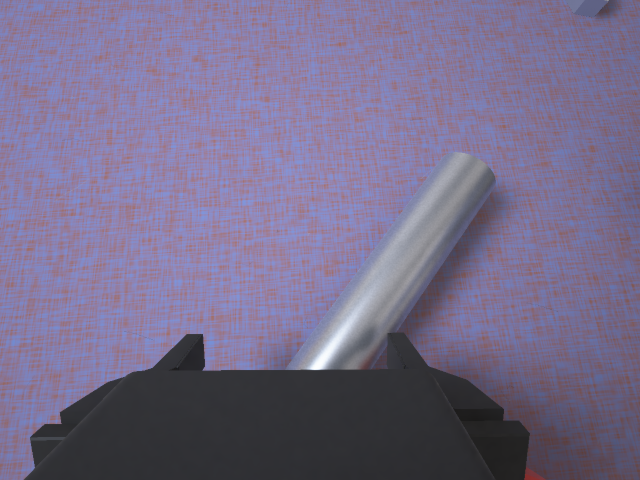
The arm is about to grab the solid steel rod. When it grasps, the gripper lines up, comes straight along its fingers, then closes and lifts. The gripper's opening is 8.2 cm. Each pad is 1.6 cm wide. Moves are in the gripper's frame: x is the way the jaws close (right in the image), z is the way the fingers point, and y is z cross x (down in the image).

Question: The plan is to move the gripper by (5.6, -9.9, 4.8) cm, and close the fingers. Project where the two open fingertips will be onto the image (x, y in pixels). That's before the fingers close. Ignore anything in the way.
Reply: (326, 134) and (478, 133)

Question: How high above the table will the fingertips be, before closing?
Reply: 4.1 cm

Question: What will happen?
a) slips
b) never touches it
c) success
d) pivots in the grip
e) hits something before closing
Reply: b
